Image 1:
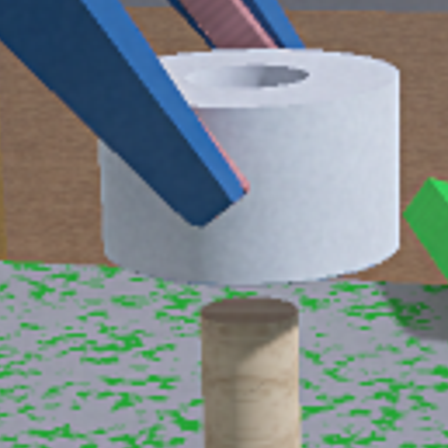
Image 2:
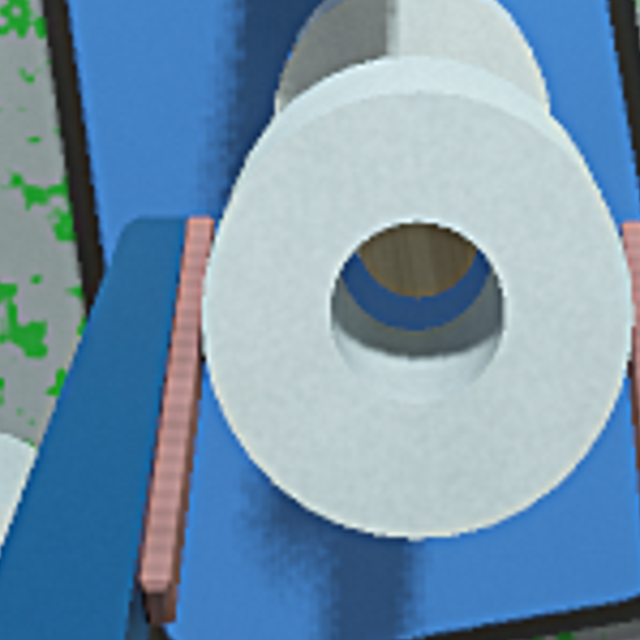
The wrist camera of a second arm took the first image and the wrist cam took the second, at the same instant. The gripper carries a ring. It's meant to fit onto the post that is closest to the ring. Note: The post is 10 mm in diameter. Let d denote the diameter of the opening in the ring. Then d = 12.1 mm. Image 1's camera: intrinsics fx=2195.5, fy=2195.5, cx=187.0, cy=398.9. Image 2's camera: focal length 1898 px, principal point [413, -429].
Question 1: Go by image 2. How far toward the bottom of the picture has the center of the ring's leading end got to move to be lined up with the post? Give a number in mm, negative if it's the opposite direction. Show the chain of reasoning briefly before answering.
Leading end at [414, 250], post at [418, 234]
Gap along the axis ≈ 6.7 mm
Pushed straight on, it lands at [413, 229]
Its miss has a component of 4.3 px toward the top of the picture
Scale that way ≈ 12.66 px/mm
Offset = 4.3 / 12.66 = 0.3 mm
Answer: 0.3
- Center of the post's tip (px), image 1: [248, 310]
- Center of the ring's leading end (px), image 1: [251, 245]
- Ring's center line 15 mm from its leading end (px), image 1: [248, 98]
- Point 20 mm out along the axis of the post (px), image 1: [244, 116]
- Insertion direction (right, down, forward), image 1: [0.03, 0.94, 0.33]
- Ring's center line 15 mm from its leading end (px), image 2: [417, 303]
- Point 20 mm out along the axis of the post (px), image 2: [421, 301]
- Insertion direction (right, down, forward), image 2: [-0.01, 0.11, 0.99]
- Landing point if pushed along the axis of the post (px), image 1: [252, 309]
